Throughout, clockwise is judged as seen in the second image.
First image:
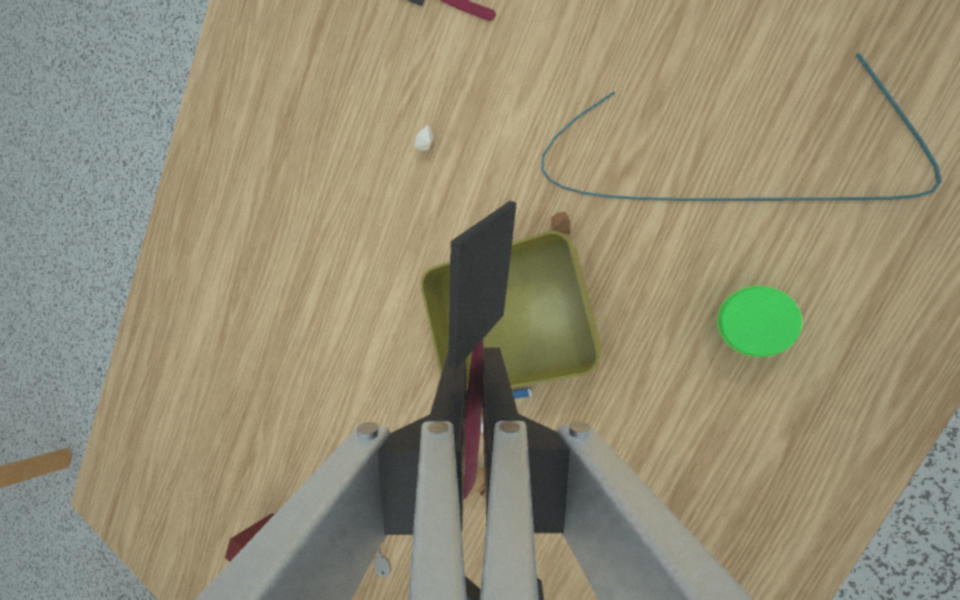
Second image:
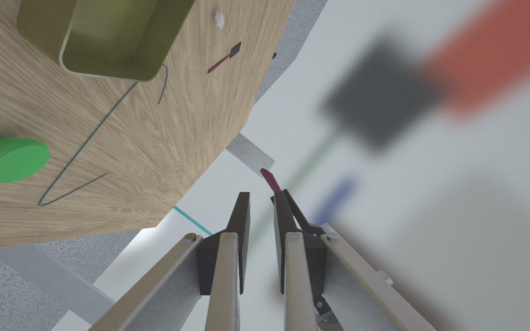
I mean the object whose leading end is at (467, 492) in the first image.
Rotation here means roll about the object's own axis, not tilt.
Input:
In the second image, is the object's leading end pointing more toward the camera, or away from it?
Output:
toward

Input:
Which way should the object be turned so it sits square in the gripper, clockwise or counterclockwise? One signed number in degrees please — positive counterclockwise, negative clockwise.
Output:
-30

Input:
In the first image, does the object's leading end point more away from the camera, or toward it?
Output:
away
